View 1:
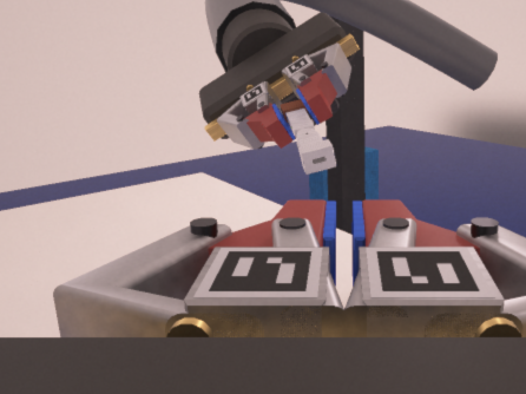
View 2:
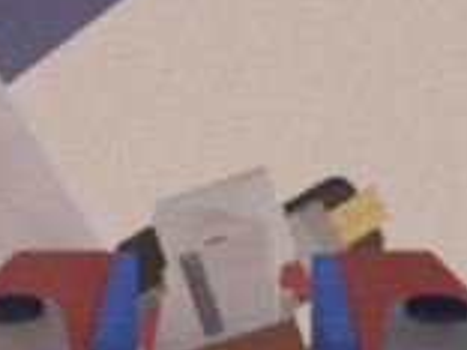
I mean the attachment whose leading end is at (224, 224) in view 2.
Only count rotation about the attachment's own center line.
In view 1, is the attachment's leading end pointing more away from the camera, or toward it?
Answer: Toward
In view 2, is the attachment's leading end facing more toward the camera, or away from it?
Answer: Away
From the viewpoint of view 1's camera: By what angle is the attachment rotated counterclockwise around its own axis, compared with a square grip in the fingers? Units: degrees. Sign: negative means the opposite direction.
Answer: -19
